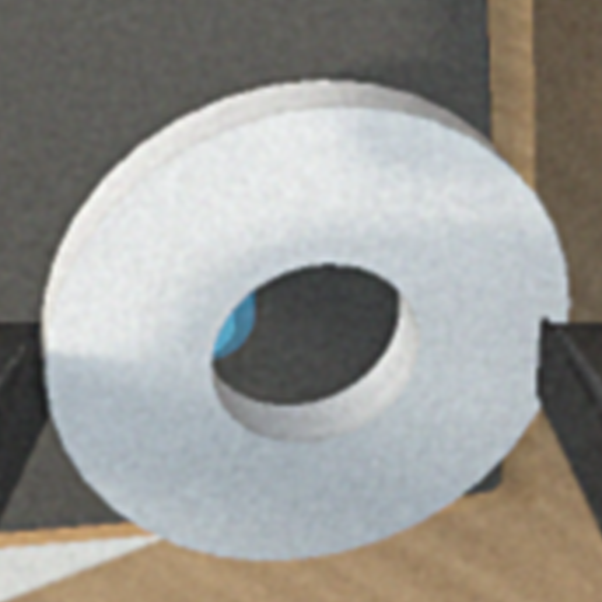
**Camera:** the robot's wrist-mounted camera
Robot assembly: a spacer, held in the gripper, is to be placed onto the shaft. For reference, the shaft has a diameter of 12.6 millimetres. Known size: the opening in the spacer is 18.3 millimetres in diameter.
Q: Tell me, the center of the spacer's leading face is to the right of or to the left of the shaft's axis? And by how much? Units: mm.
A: right, 10.4 mm

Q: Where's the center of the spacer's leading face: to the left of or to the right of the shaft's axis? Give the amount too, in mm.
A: right, 10.4 mm

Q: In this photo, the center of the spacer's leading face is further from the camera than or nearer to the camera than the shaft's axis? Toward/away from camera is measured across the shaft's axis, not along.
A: nearer

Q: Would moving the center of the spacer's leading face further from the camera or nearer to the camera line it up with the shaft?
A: further

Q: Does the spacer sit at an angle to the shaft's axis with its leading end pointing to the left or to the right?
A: left

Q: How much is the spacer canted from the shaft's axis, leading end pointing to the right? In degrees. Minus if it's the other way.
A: -12.4
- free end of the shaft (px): x=194, y=322
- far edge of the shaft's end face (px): x=192, y=356
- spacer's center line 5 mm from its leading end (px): x=314, y=352
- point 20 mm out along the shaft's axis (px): x=179, y=435
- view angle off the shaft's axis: 32.0°
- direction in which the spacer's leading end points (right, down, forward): [-0.22, -0.52, 0.82]
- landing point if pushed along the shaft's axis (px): x=301, y=223
